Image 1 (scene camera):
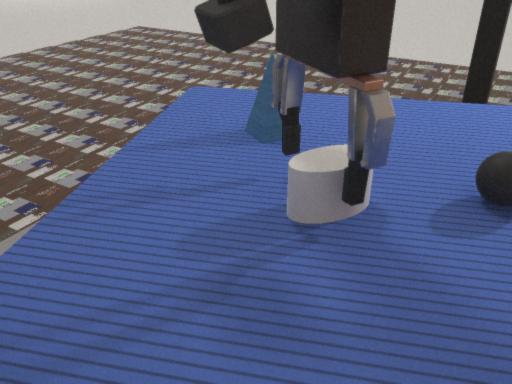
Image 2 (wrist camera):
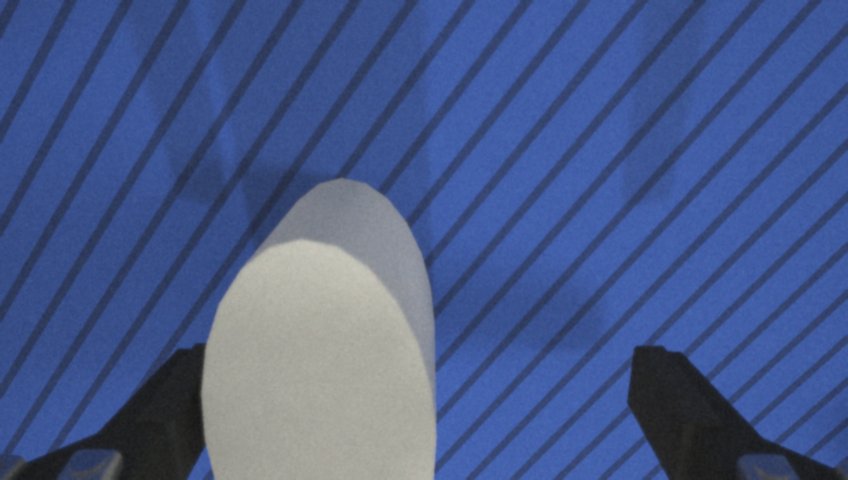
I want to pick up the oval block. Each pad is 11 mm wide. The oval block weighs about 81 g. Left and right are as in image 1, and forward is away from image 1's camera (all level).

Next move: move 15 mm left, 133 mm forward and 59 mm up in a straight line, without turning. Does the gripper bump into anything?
Yes.
